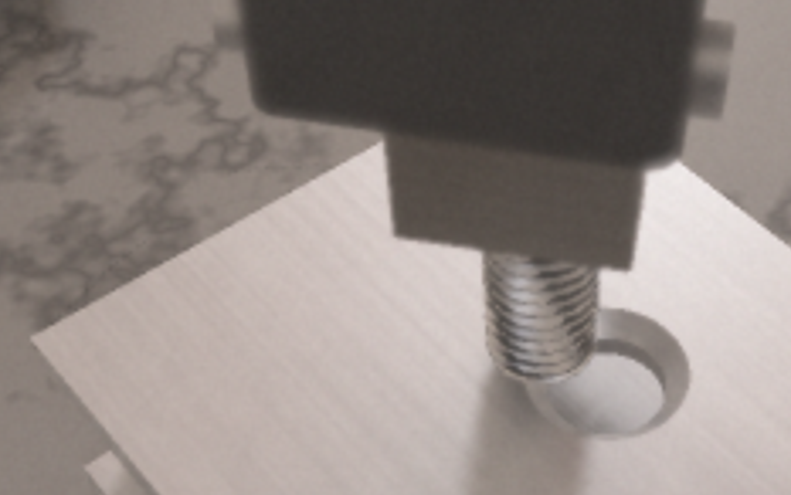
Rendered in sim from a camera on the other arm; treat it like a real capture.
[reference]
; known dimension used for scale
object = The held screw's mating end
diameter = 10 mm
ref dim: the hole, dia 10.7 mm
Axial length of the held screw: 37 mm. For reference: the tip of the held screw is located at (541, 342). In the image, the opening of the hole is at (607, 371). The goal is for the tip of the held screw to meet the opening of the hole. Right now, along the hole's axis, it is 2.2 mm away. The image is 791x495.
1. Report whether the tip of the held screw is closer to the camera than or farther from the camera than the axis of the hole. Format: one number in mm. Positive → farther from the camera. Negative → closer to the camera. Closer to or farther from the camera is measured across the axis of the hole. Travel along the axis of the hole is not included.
1.3

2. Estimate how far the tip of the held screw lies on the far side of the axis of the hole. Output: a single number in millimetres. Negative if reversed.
1.3
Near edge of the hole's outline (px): (606, 421)
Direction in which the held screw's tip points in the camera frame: [-0.03, 0.66, 0.75]
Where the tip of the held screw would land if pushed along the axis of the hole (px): (541, 358)
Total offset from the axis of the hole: 6.0 mm
